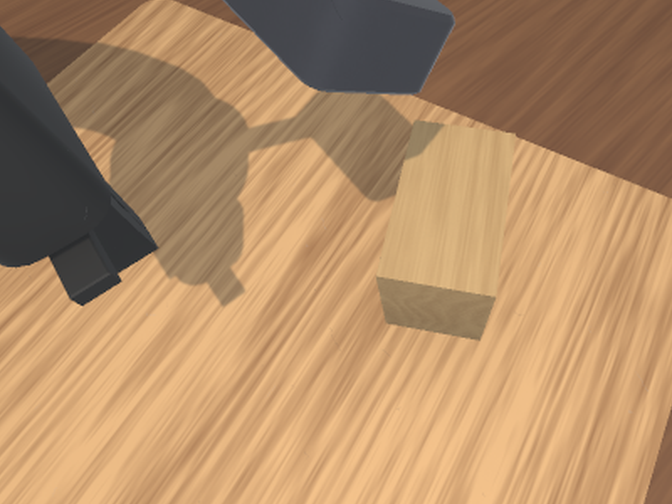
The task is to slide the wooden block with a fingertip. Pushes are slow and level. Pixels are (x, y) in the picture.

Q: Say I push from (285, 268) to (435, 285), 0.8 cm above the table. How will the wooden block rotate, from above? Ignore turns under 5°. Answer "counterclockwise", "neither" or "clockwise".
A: counterclockwise
